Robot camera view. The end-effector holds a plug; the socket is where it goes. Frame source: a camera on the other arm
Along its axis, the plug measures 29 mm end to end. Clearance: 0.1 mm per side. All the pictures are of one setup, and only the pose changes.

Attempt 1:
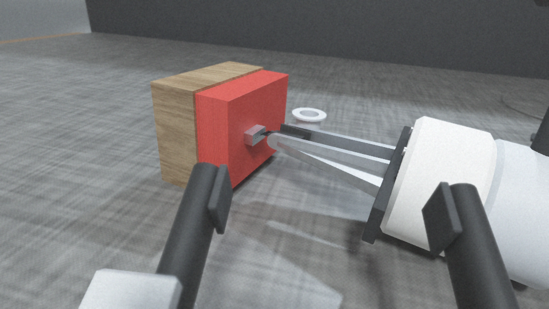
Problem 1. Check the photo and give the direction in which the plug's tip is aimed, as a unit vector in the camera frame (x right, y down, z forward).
[-0.88, -0.22, 0.42]

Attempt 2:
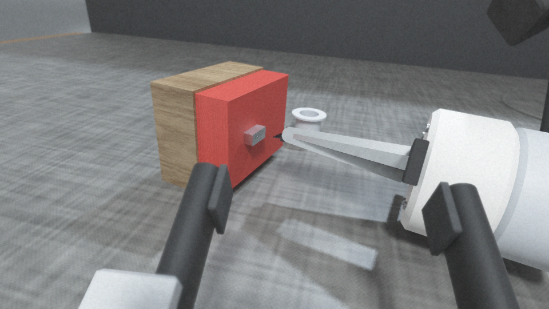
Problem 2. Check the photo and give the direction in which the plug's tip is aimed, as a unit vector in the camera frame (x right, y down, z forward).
[-0.89, -0.17, 0.42]

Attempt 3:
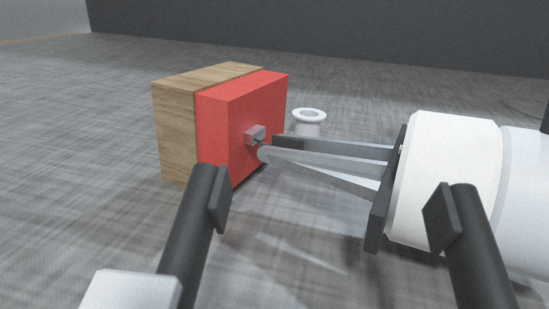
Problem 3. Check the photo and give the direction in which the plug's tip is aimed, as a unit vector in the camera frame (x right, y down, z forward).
[-0.76, -0.50, 0.42]

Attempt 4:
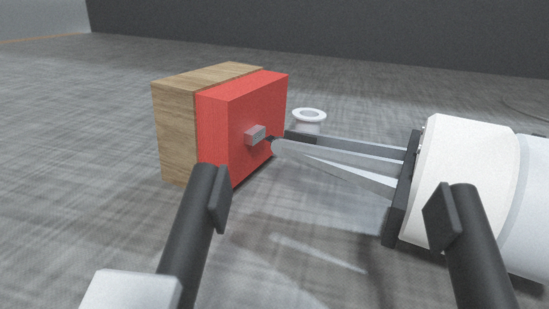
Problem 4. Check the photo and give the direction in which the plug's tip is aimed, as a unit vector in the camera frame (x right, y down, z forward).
[-0.88, -0.37, 0.30]
